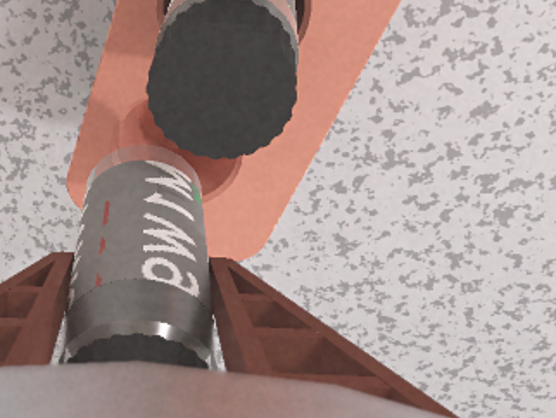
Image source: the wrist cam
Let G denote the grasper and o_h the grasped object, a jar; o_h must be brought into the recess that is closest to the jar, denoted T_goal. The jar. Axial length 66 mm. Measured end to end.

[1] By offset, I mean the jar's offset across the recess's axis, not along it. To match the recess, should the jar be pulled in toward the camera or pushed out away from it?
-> Pulled in
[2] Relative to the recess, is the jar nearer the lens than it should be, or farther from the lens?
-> Farther
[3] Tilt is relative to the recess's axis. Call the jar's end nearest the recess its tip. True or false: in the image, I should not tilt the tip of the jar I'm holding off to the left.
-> True
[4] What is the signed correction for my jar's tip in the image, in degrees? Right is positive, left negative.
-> 8°
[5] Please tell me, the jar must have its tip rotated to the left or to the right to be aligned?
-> To the right.
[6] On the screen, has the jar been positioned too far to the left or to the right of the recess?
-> It has been positioned too far to the left.
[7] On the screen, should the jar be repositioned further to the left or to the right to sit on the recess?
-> It should be repositioned further to the right.
